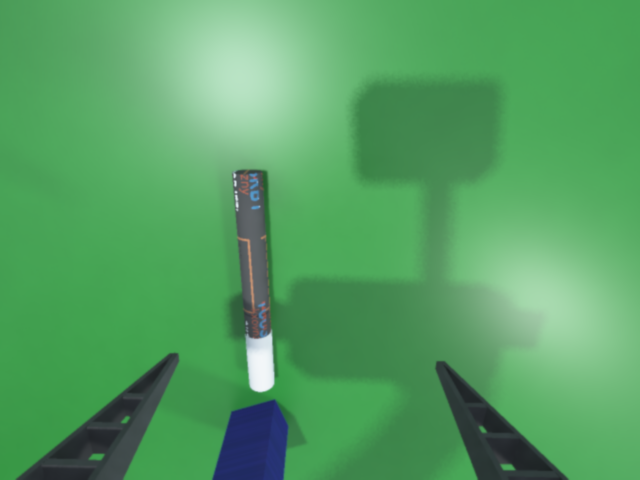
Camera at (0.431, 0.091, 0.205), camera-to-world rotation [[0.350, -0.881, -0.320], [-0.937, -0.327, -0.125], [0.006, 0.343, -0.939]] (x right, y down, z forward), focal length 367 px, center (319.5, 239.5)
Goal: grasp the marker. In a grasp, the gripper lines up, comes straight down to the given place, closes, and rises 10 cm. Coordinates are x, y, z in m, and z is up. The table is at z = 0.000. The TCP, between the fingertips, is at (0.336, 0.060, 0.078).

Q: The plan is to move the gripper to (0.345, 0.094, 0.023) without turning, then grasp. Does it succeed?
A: No
